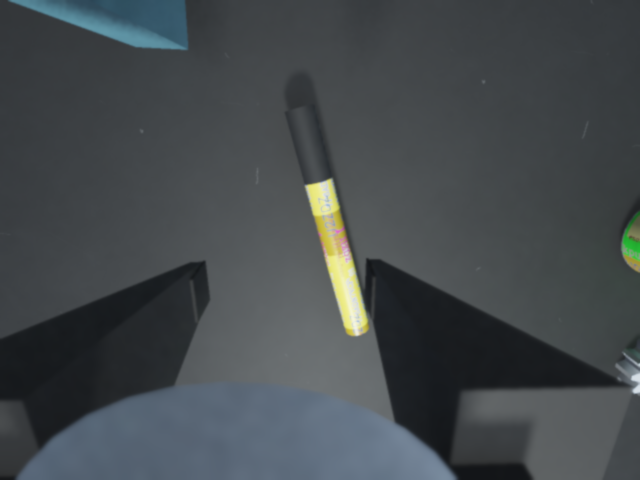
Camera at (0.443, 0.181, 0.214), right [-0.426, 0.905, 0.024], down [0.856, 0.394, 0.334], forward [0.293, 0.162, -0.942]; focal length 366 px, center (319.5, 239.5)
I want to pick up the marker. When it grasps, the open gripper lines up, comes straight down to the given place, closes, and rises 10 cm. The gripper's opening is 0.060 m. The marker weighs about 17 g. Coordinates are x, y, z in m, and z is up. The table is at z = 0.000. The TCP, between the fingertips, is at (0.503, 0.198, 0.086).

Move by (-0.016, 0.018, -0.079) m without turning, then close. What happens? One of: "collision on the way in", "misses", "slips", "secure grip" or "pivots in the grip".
secure grip

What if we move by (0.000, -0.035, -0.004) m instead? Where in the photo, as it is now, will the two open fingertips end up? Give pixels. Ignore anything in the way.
(121, 240) and (281, 238)

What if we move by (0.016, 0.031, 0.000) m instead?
(267, 340) and (413, 337)
